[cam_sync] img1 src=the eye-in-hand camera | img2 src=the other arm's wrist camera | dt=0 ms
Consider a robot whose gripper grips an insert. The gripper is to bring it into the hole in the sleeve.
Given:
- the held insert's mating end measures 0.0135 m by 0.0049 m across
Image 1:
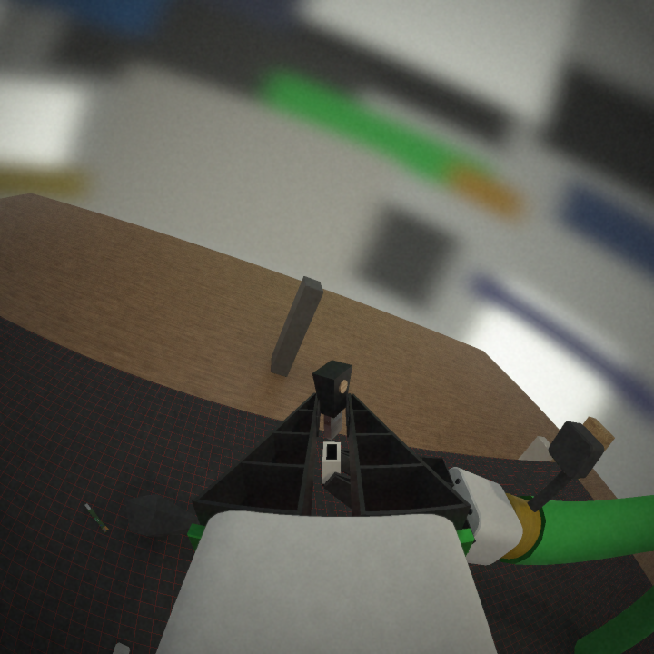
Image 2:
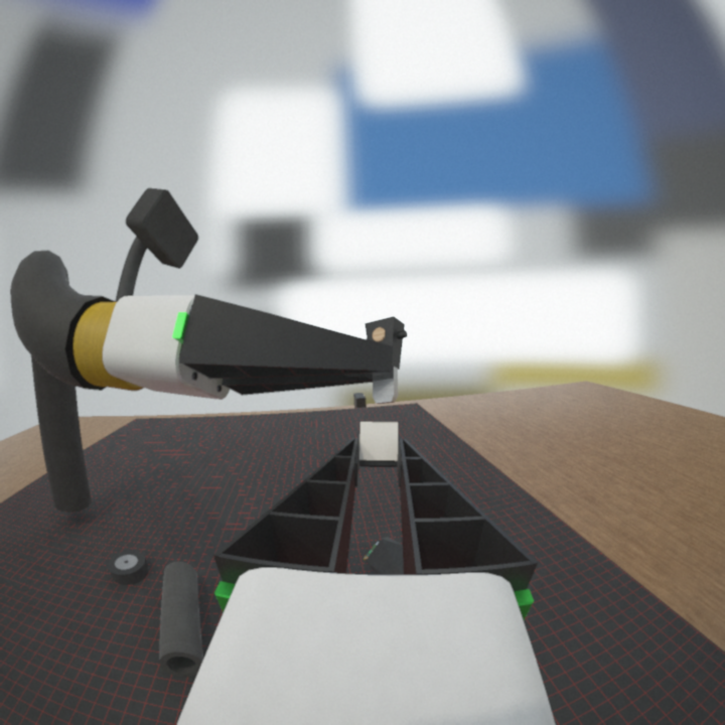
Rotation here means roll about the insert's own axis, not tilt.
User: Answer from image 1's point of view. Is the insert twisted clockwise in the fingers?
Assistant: Yes

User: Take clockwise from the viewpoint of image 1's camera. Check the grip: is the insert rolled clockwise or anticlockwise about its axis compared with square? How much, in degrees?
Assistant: 31° clockwise

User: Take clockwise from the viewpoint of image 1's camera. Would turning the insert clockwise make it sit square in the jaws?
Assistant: No

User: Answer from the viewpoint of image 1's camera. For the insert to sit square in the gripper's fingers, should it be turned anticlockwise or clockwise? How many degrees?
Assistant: 31° anticlockwise
